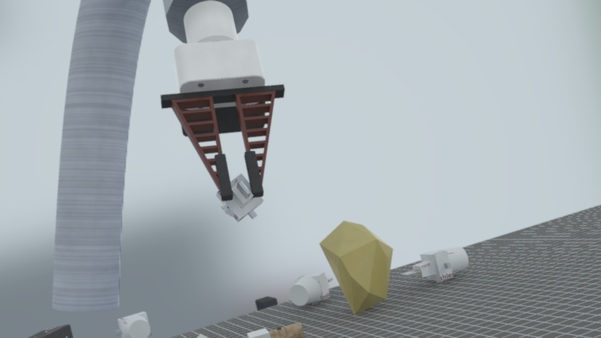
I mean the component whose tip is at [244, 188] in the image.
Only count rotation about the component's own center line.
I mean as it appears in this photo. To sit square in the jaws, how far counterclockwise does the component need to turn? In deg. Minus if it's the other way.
-32
